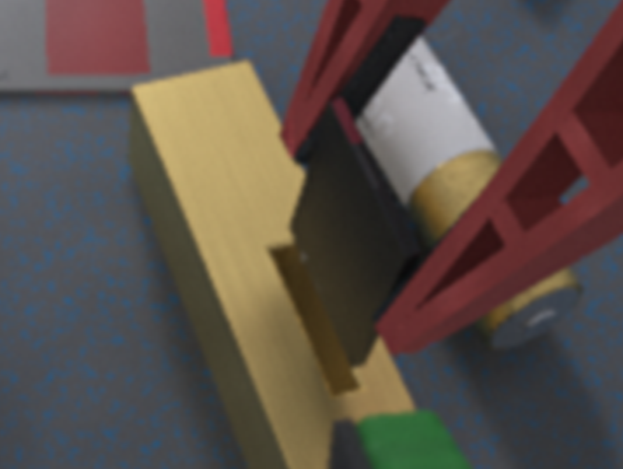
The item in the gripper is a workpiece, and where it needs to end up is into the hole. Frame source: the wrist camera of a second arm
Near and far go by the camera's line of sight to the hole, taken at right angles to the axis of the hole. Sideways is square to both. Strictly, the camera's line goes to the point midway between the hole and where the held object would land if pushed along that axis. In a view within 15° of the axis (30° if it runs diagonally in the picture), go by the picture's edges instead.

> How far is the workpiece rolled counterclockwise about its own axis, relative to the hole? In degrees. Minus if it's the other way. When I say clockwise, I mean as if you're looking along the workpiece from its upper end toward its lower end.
1
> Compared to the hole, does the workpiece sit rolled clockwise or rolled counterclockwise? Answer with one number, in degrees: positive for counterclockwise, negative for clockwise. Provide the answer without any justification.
1
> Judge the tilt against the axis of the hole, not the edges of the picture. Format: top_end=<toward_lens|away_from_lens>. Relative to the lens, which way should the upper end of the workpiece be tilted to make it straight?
top_end=away_from_lens
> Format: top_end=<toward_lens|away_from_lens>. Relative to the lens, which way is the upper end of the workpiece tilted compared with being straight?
top_end=toward_lens
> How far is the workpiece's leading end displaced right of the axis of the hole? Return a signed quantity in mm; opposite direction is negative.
0.6
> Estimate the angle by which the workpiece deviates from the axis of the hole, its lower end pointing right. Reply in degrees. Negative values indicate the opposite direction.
-2
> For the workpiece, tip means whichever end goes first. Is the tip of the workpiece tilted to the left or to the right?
The tip is tilted to the left.
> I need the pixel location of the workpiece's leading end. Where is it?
(325,295)
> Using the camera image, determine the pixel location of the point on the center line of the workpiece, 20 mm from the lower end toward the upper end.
(354,224)
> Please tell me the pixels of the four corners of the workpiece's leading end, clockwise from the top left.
(287,228), (300,224), (364,365), (351,370)
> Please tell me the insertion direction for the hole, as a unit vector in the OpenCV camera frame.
[0.02, 0.64, 0.77]
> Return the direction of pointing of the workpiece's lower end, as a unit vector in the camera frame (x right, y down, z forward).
[0.01, 0.60, 0.80]
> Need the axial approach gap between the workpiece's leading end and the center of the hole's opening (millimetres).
7.4
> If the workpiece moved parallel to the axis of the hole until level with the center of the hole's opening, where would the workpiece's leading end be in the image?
(316,321)
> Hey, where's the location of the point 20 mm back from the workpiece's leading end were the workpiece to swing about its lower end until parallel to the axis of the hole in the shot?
(351,217)
